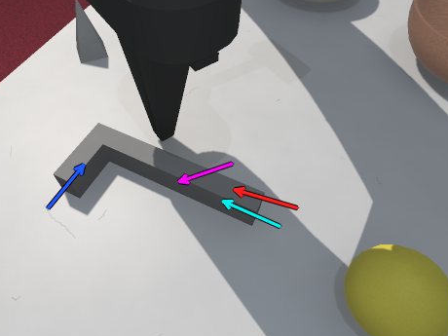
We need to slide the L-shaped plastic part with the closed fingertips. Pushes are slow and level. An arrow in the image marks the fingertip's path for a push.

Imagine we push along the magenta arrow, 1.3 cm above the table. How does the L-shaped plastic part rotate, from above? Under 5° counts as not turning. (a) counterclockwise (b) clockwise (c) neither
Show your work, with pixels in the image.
The push goes from (231, 163) to (179, 181).
In the image, it goes mostly left.
The center of mass is at (152, 170).
The push's line passes below the center of mass.
Pushing left, below the center of mass, turns it clockwise.
Answer: b
